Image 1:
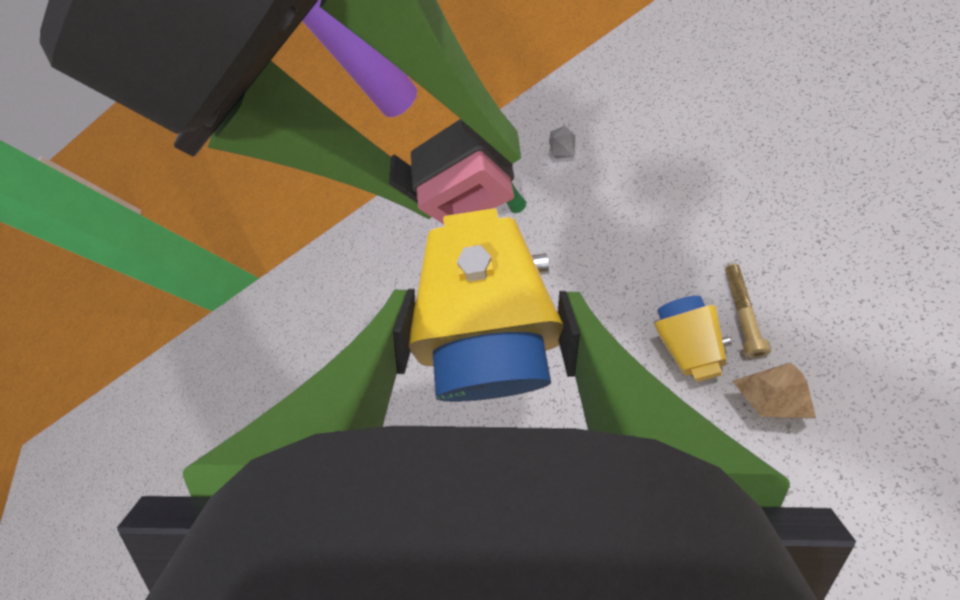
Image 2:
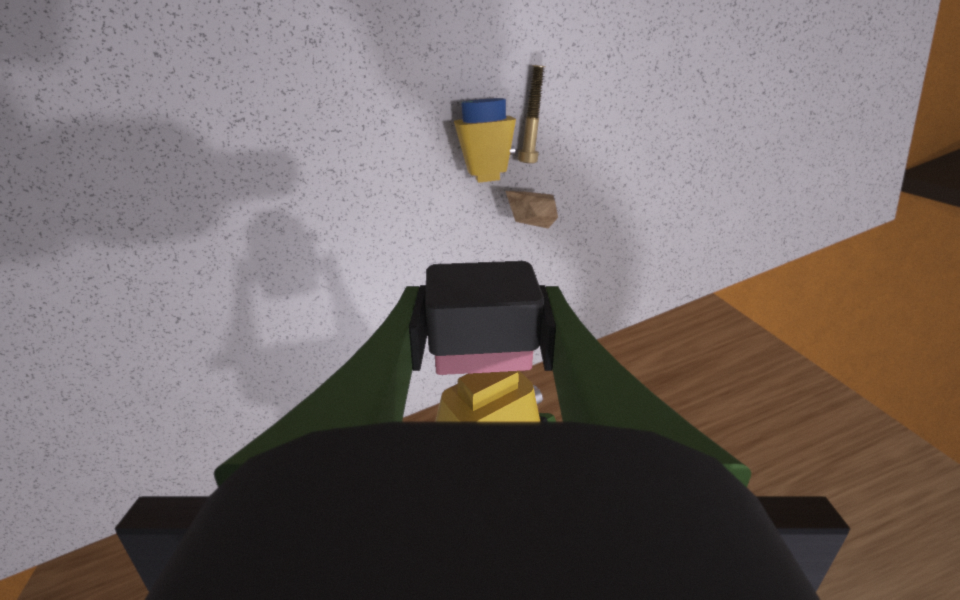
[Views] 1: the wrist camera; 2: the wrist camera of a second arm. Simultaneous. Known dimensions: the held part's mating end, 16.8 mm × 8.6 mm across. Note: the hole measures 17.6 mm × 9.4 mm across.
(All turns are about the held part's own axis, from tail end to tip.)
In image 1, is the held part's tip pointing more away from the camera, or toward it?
Away
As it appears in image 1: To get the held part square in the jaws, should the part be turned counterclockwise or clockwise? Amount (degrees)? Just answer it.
Clockwise, 5.6°
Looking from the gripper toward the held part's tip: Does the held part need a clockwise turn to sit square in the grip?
Yes
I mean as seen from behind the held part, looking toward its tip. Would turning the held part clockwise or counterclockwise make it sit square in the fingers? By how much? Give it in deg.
Clockwise, 5.6°
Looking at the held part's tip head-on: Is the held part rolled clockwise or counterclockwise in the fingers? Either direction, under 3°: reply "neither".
Clockwise
